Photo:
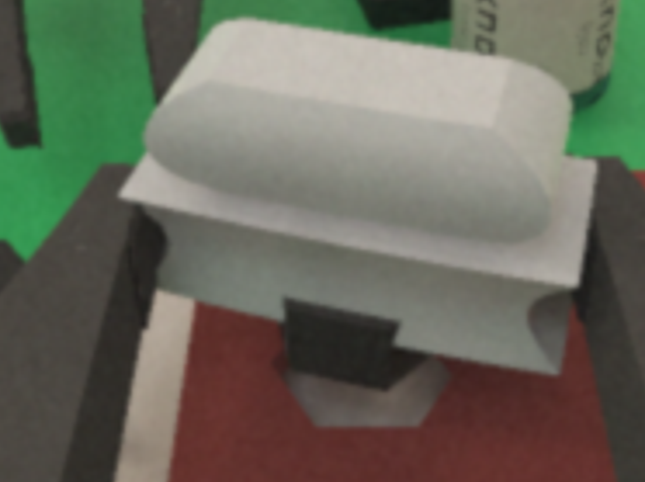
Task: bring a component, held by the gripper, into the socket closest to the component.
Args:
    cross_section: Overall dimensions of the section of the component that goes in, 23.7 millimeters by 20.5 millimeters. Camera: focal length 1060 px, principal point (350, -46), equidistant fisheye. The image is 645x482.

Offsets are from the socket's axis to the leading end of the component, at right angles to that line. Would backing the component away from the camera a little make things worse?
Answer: Yes
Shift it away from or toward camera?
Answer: Toward
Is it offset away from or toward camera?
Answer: Away
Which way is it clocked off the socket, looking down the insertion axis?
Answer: Clockwise
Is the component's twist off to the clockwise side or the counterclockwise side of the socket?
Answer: clockwise
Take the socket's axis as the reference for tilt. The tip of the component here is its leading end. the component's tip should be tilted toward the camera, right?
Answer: yes
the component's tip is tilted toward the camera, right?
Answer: no
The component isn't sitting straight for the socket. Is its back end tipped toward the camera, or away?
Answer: Toward
